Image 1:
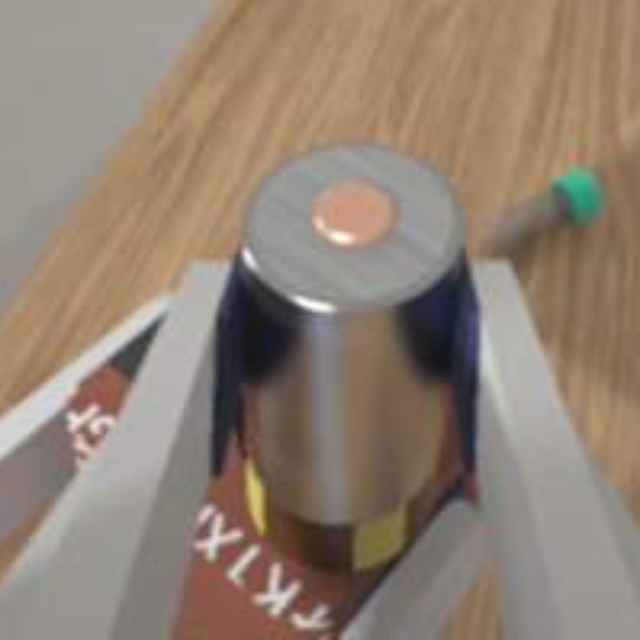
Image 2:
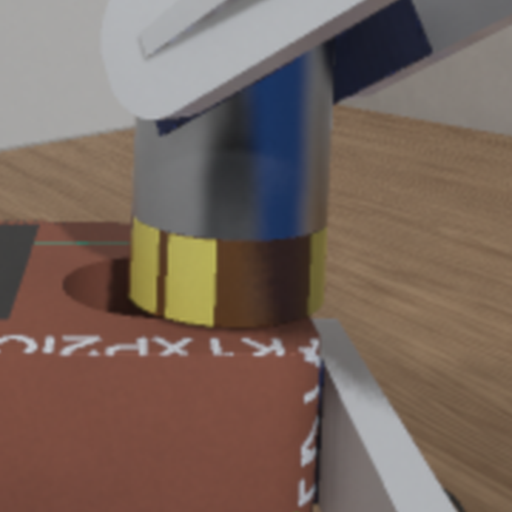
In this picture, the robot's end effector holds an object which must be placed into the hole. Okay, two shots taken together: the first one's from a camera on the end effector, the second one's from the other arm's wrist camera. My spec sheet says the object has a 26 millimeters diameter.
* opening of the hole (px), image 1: (329, 414)
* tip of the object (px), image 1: (344, 477)
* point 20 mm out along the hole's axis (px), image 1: (331, 321)
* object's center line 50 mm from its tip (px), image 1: (353, 216)
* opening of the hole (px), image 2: (160, 284)
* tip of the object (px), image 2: (225, 294)
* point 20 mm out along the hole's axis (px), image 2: (166, 139)
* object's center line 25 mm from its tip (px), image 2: (234, 106)
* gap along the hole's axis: 1 mm
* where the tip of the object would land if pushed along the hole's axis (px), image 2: (225, 300)
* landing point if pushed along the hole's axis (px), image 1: (344, 480)
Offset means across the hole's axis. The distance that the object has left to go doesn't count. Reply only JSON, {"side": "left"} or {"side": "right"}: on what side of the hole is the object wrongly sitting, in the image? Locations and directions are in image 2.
{"side": "right"}
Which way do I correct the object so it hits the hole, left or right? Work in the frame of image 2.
left
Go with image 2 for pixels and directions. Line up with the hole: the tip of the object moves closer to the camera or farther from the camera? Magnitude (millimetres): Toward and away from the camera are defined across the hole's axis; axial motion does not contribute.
farther, 6 mm
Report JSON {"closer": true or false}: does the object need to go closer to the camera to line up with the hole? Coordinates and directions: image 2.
{"closer": false}
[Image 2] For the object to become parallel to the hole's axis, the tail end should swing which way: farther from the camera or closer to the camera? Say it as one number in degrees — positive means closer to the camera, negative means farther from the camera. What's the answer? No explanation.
0
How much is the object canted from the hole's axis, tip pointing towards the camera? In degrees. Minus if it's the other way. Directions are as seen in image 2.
0
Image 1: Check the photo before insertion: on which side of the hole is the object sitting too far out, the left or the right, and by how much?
The right, 2 mm
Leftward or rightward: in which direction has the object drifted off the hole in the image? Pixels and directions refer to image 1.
Rightward
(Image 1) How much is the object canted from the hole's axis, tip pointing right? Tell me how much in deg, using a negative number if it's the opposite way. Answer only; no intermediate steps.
0
